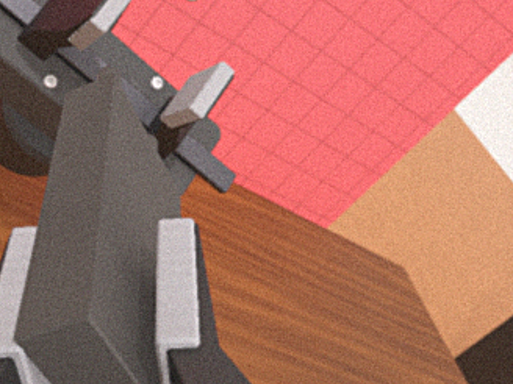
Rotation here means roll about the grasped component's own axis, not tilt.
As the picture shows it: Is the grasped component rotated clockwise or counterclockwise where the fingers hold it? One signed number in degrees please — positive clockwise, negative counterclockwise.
-20
